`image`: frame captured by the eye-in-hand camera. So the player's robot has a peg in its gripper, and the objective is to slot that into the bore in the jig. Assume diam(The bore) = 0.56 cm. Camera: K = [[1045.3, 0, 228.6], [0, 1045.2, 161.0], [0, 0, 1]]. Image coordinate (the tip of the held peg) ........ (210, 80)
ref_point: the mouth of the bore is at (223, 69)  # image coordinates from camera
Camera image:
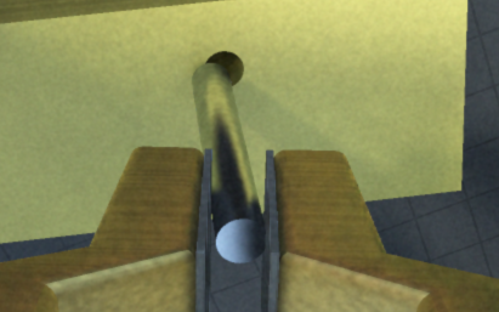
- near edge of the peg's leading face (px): (207, 63)
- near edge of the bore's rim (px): (220, 51)
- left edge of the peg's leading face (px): (191, 84)
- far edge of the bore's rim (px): (227, 87)
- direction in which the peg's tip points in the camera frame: [-0.09, -0.47, 0.88]
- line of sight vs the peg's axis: 23.8°
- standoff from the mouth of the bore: 1.3 mm
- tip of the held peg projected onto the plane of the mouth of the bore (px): (210, 77)

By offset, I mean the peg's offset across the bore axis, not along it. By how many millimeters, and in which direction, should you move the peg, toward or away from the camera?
0.6 mm toward the camera

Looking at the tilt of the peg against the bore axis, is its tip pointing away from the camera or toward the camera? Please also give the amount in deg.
toward, 0.1°

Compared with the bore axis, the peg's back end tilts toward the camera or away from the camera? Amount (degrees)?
away, 0.1°

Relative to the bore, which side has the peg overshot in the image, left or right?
Left

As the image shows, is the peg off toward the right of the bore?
No
